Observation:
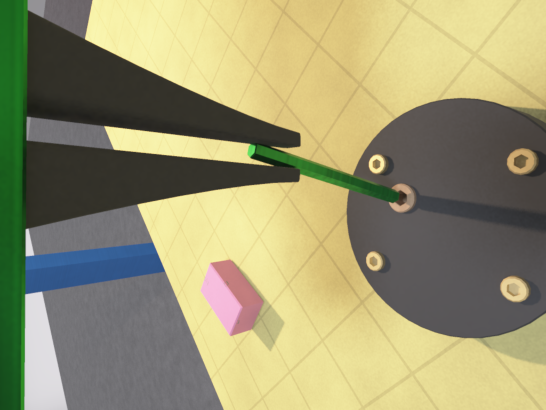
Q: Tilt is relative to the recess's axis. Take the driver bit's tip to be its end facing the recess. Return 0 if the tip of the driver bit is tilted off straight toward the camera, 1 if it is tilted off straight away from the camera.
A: 0
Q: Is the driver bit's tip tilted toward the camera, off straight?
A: Yes.
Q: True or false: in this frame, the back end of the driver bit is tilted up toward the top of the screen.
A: True
